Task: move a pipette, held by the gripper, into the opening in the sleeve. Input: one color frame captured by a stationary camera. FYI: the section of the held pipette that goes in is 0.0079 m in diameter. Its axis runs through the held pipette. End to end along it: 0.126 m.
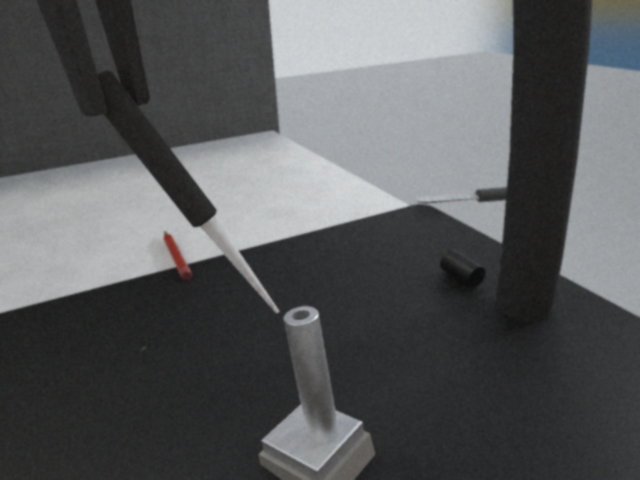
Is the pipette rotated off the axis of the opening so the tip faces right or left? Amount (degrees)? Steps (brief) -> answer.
Tip at [277, 312]
50 mm back along its center line: [212, 228]
If it were straight, that would be at [256, 212]
The difference has a component of 47.3 px left
At about 2.31 px/mm, that's 47.3 / 2.31 = 20.5 mm
Its rear end leans asin(20.5 / 50) = 24° that way, so its tip points right
Final answer: 24 degrees right
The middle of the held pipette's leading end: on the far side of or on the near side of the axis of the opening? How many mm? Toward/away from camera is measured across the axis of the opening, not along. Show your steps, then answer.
Tip at [277, 312], opening at [300, 315]
Gap along the axis ≈ 0.5 mm
Pushed straight in, it lands at [277, 313]
Its miss has a component of 6.8 px to the far side
Scale that way ≈ 1.06 px/mm
Offset = 6.8 / 1.06 = 6.4 mm
Final answer: 6.4 mm to the far side
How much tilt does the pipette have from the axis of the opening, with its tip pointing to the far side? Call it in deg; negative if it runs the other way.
-5
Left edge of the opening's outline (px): [291, 317]
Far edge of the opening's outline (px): [299, 310]
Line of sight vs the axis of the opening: 60 degrees
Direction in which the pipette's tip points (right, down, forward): [0.55, 0.78, 0.30]
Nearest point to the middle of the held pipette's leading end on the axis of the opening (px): [300, 314]
